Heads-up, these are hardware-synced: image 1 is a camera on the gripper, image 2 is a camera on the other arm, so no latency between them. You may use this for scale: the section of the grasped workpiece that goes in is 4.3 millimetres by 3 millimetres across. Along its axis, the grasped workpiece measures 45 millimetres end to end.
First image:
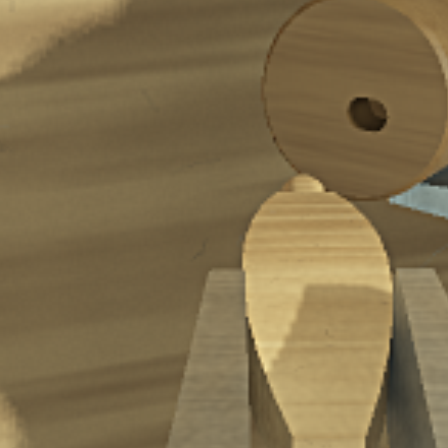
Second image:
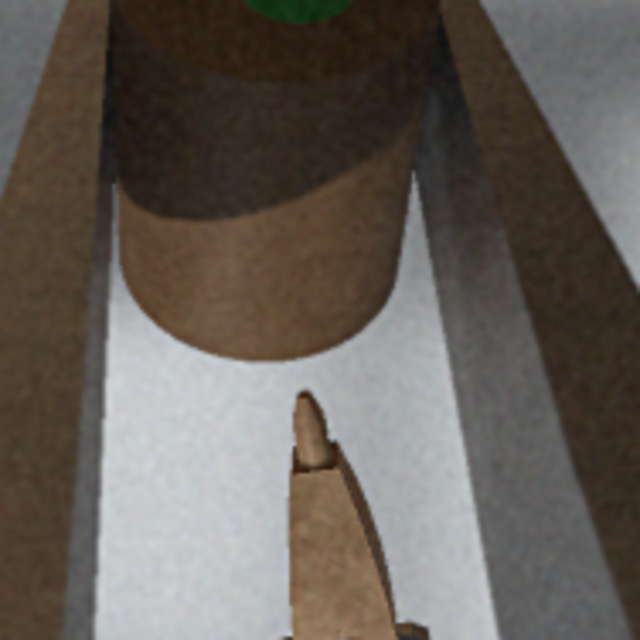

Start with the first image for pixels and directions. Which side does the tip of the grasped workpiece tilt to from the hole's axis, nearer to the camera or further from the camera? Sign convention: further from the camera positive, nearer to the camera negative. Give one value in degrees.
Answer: 19
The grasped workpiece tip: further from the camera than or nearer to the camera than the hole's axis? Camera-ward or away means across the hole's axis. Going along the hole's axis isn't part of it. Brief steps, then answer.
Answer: The first image: tip at (301, 180), hole at (367, 114)
The second image: tip at (304, 394), hole at (276, 269)
Let g be the gap along the axis, d the offset away from the first image's camera, and s the offset downward in the first image
s ≈ 3.1 mm
In the first image it looks 8.8 mm out along the axis: 0.45 g + 0.9 d - 0.02 s = 8.8
In the second image it looks 11.0 mm out along the axis: 0.64 g - 0.68 d + 0.36 s = 11.0
Solving: g = 16.9 mm, d = 1.4 mm
Final answer: further
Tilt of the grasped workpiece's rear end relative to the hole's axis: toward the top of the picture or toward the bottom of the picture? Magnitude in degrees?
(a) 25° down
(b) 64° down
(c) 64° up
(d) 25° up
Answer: a
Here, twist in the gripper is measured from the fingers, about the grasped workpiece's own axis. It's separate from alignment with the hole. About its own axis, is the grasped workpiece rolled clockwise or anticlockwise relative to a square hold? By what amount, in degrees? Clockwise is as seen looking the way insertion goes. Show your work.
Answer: Across its tip, its midline runs from (292, 180) to (309, 180)
Square in the fingers, that would run from (292, 180) to (309, 180)
So it's rolled about 0°
Final answer: 0°
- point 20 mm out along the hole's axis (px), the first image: (285, 154)
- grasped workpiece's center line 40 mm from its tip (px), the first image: (324, 416)
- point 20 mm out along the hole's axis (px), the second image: (265, 408)
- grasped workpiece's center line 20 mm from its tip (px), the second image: (338, 585)
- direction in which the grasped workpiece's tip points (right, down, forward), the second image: [-0.18, -0.94, -0.27]
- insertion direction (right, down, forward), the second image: [0.00, -0.70, -0.72]
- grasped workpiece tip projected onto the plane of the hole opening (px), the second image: (316, 275)
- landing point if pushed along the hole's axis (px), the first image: (368, 144)
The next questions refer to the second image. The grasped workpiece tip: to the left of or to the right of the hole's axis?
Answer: right
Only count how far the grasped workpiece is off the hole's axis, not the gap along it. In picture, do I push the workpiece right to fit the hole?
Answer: No
